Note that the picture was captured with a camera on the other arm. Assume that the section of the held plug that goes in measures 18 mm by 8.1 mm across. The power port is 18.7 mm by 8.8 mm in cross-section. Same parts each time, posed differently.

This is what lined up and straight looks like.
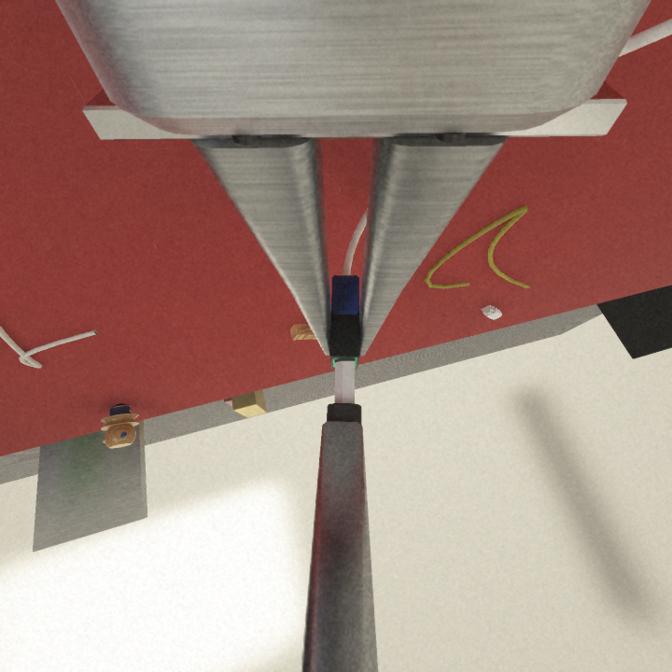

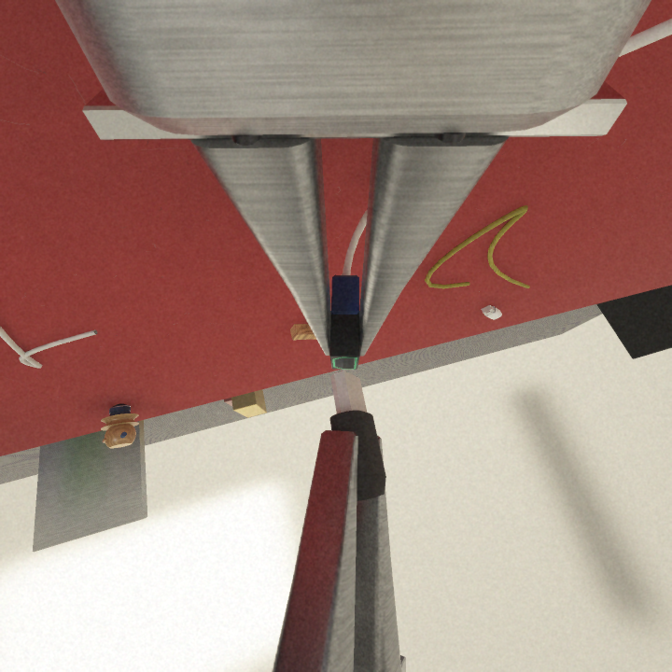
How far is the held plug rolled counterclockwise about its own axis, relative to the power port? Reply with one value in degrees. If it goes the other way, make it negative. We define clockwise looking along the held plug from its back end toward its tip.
25
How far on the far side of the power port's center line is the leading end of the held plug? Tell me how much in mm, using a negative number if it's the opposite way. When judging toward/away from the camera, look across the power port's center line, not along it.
6
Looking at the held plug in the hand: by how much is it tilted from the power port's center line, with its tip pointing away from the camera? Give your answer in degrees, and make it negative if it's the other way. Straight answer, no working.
5
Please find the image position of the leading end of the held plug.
[344, 376]

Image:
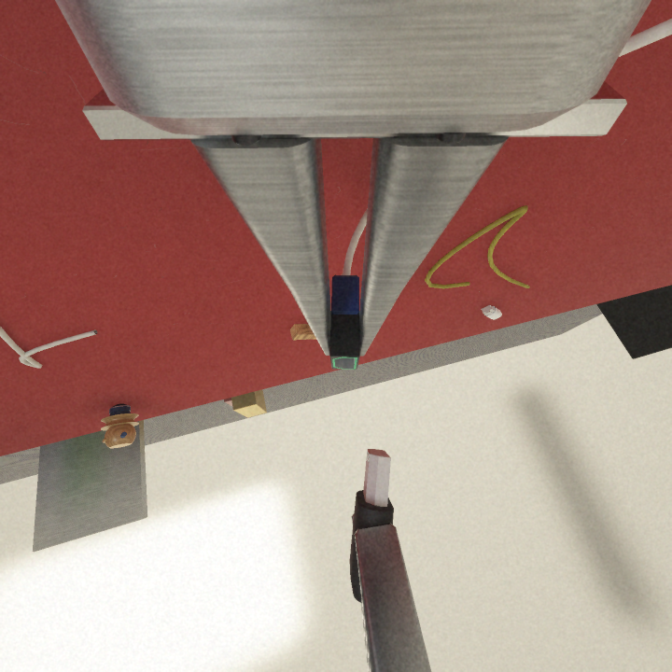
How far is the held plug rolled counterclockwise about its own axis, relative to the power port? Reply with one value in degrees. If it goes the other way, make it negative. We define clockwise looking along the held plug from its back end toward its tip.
-1
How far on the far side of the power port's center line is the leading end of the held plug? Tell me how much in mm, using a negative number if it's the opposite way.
6
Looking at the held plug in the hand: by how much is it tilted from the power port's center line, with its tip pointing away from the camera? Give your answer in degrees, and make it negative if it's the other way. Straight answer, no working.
-7
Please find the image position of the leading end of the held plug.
[378, 452]

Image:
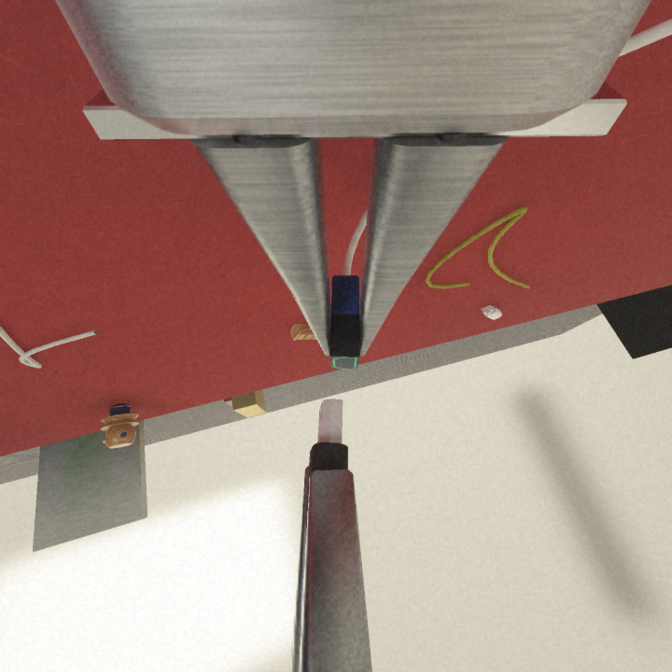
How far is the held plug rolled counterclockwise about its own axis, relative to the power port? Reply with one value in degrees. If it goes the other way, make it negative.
-10
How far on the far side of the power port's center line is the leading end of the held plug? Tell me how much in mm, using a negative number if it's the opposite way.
4
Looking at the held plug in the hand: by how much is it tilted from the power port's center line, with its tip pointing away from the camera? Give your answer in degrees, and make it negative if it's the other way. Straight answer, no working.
11
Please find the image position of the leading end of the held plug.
[330, 405]

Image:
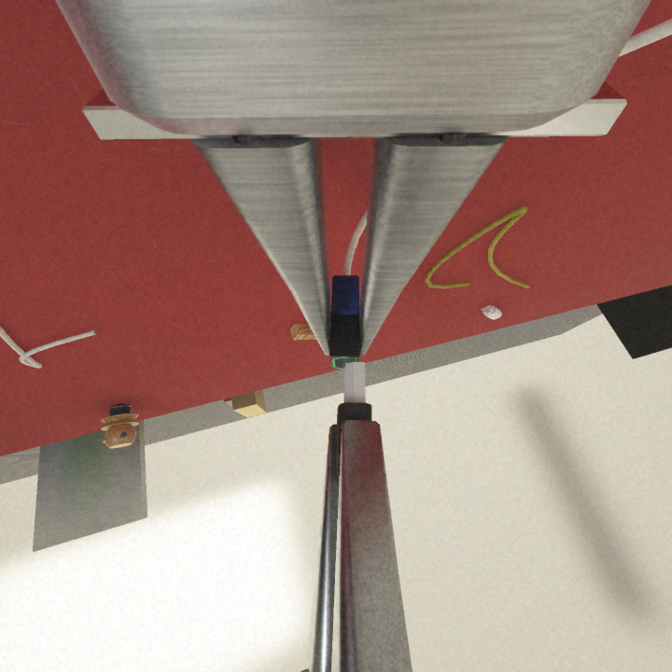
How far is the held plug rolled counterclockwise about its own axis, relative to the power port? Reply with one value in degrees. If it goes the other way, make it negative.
-4
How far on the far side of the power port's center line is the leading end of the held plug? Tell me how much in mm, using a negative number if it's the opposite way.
5
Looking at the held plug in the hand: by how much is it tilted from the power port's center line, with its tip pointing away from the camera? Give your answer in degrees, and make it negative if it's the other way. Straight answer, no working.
0
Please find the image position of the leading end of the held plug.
[353, 366]

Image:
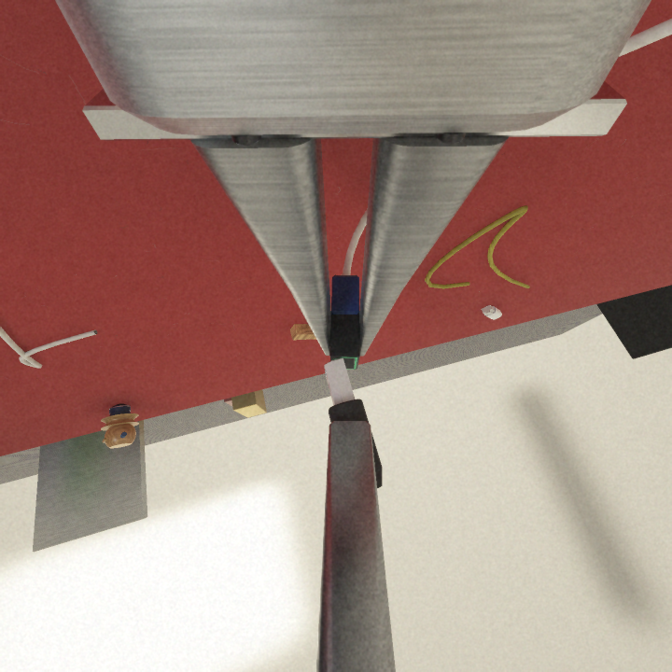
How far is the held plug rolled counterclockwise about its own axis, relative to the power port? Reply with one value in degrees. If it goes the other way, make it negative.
-3
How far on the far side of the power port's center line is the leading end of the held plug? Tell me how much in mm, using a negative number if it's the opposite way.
-2
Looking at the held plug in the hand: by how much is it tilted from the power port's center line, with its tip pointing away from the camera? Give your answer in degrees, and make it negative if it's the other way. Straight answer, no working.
1
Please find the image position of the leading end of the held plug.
[333, 366]
